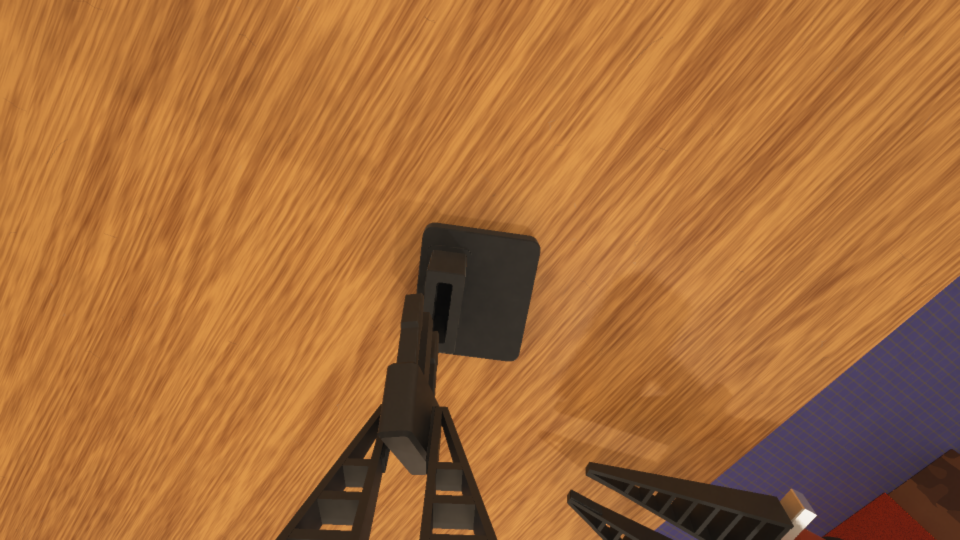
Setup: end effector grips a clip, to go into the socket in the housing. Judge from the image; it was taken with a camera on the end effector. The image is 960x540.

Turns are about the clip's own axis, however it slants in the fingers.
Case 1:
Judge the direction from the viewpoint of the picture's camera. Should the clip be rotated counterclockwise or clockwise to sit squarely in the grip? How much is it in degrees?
12° clockwise
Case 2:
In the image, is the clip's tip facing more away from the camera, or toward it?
Away
